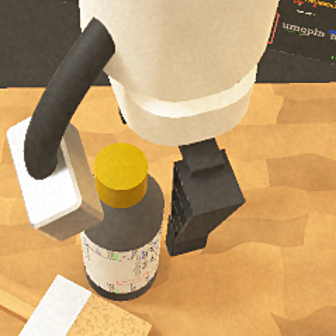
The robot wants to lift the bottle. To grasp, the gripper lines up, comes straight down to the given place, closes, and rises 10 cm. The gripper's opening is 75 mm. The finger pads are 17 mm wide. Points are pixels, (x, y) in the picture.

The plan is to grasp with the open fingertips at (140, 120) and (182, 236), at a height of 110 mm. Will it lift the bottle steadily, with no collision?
No
